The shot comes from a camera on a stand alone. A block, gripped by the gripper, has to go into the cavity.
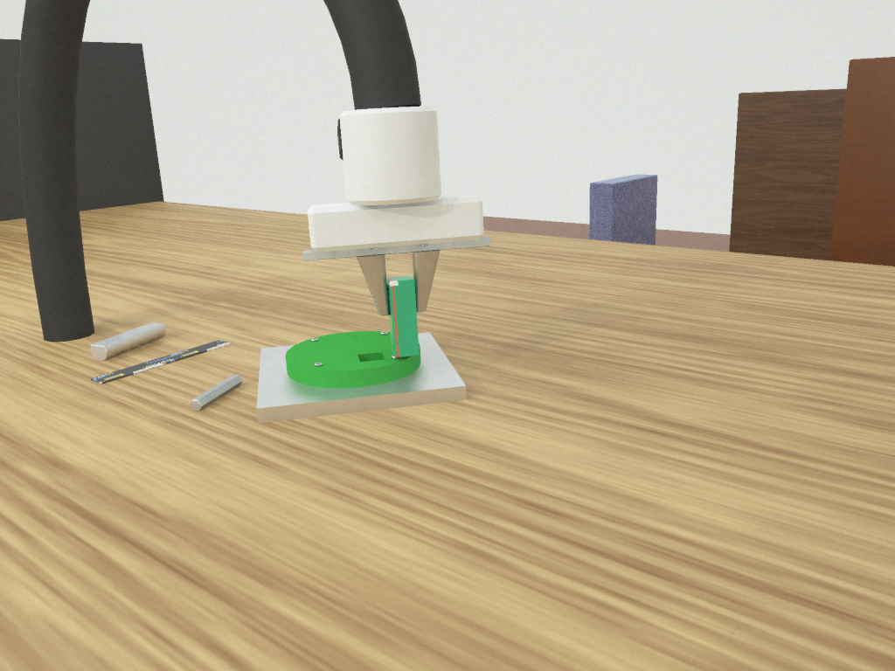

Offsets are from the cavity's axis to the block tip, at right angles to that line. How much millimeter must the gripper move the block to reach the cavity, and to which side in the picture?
24.5 mm to the left
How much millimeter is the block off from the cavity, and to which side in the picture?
24.5 mm to the right
